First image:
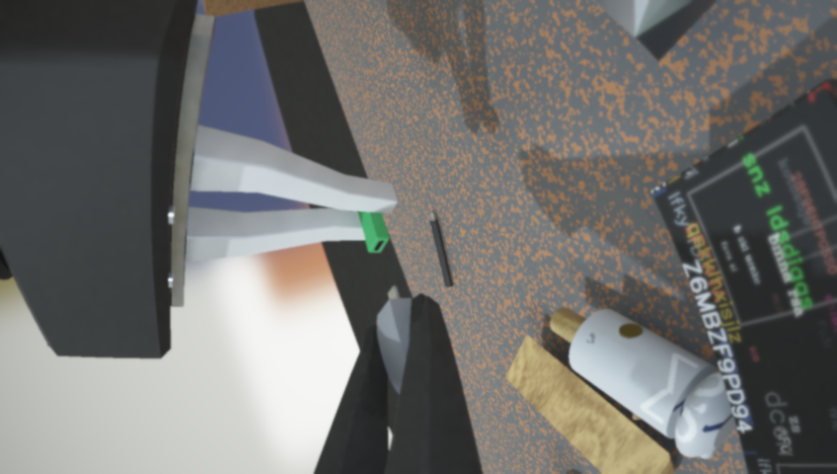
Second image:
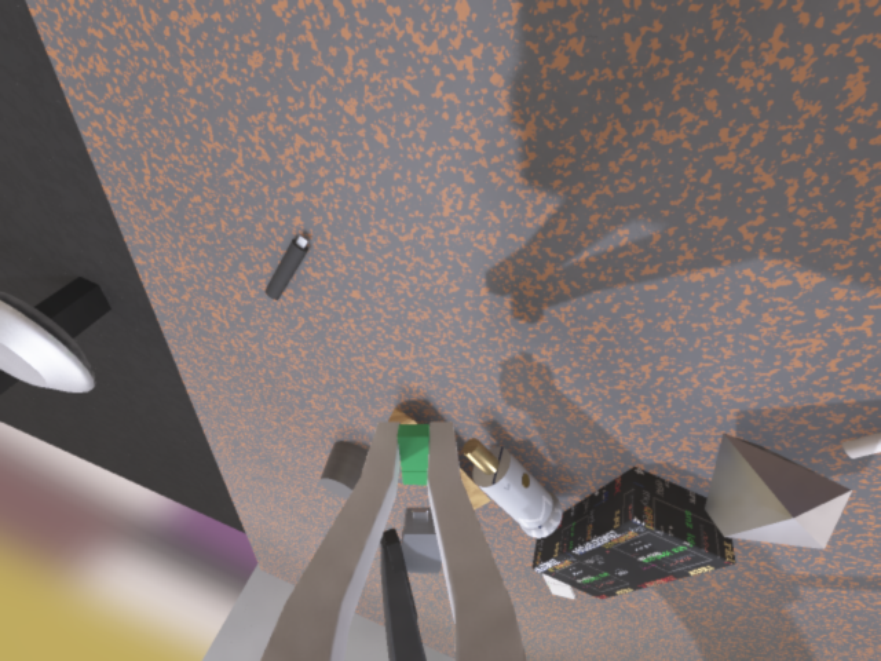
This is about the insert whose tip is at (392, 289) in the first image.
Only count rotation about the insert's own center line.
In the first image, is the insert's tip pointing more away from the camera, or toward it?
Away
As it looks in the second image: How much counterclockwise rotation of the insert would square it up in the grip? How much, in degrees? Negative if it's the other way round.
+23
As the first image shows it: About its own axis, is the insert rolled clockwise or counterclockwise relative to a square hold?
Counterclockwise
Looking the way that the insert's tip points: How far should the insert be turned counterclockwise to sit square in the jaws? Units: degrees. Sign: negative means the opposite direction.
-23
